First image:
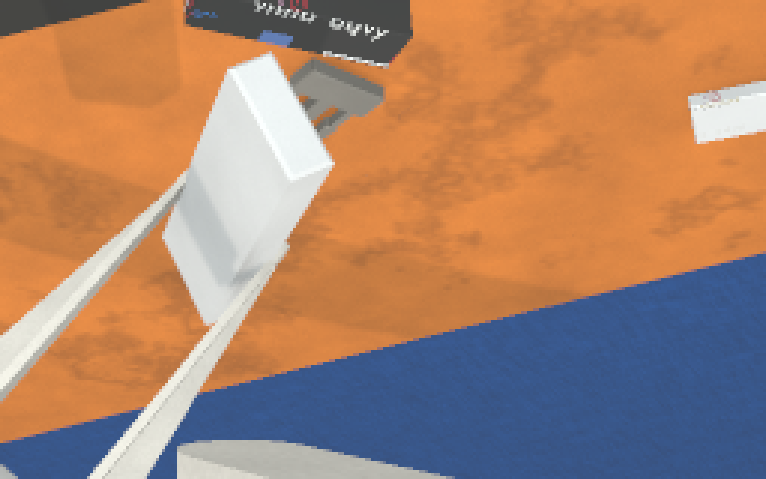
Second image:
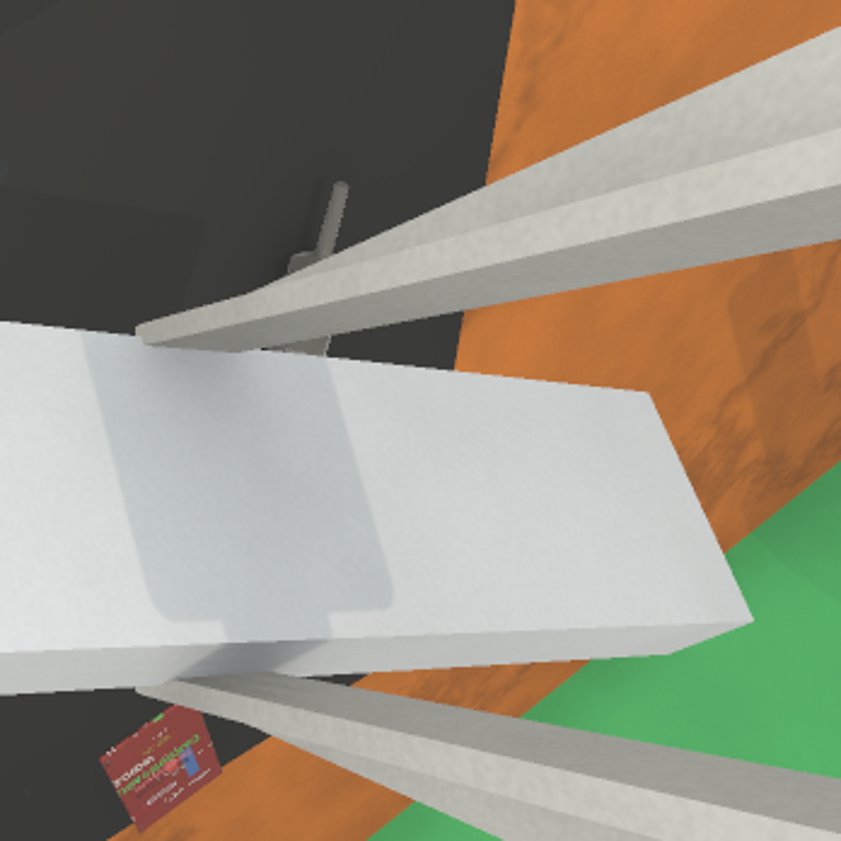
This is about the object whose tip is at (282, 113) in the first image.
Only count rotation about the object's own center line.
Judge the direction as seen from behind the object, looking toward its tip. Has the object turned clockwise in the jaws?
No
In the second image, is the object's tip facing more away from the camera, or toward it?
Away
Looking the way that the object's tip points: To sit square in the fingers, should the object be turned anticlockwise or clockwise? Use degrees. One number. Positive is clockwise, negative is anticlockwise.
26
